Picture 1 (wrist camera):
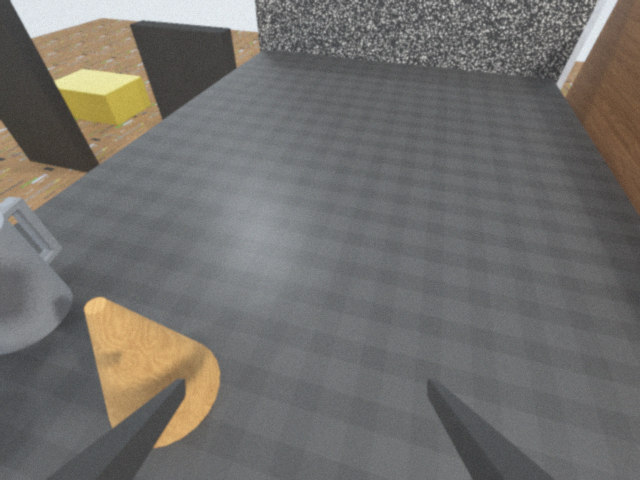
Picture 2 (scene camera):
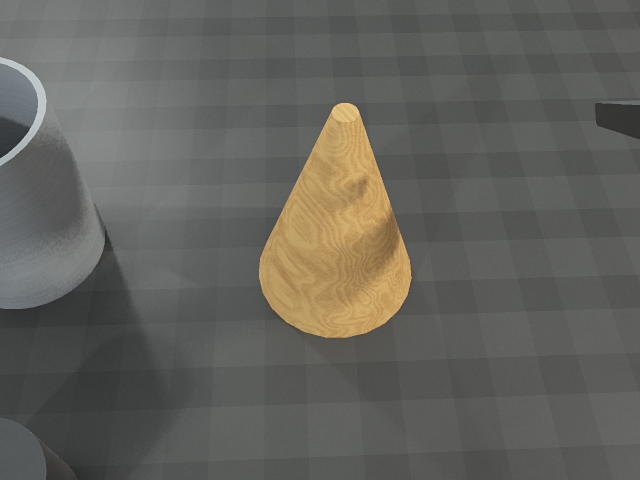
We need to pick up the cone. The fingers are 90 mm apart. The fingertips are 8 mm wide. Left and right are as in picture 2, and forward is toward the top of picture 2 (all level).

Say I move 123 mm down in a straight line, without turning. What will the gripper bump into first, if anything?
Nothing
